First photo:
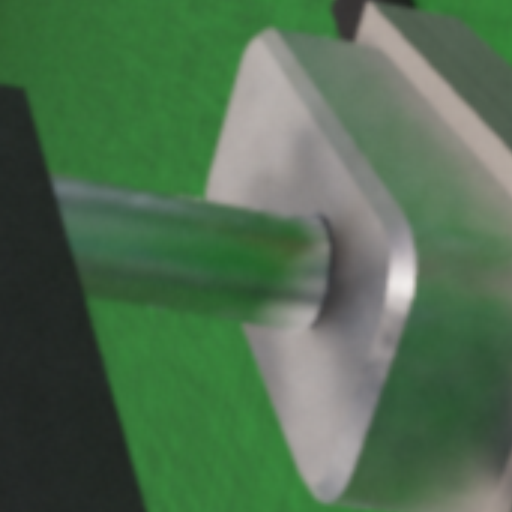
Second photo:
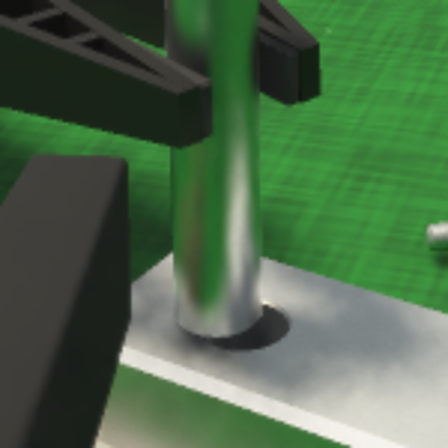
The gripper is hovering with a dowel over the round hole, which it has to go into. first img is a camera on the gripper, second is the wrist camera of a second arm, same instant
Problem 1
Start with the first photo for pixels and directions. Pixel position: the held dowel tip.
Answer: [307, 275]
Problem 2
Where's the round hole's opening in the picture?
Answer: [310, 272]
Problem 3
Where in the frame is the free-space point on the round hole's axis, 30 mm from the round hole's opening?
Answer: [65, 234]
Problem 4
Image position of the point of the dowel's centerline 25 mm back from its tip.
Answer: [98, 239]
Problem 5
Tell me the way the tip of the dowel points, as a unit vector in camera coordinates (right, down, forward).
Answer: [0.98, 0.17, 0.12]
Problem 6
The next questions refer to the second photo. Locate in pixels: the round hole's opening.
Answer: [244, 323]
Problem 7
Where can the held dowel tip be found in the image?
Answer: [218, 311]
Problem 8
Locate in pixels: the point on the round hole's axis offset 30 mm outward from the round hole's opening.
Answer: [238, 150]
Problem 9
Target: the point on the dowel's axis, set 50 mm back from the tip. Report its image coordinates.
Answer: [212, 14]
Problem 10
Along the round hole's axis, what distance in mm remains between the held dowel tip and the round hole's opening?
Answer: 1.7 mm
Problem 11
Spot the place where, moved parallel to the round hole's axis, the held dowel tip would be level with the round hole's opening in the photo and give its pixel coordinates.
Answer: [218, 321]
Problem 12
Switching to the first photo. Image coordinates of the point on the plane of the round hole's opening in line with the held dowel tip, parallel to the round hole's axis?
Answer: [322, 277]
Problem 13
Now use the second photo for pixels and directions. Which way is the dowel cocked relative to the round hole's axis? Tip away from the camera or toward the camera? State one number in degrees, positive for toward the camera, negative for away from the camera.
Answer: -1
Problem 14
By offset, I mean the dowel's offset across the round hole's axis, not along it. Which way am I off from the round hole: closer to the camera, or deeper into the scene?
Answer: Deeper into the scene.
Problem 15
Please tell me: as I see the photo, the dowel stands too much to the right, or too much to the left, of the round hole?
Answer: Too much to the left
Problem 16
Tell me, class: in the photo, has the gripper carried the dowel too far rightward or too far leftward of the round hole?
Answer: It has carried it too far leftward.
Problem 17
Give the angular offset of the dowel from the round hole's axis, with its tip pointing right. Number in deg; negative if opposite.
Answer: -1
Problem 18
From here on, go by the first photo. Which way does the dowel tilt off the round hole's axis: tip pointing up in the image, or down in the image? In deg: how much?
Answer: Down, 1°
